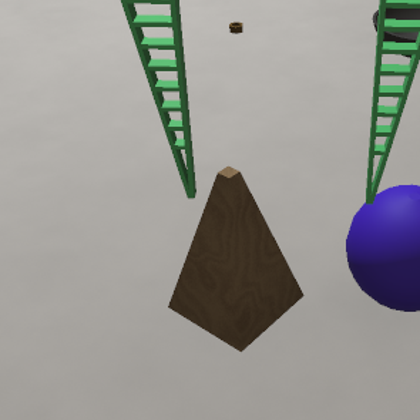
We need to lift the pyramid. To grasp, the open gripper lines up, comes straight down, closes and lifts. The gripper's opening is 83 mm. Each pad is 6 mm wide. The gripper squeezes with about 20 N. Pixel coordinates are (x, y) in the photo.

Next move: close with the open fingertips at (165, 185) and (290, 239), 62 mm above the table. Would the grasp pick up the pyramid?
Yes.
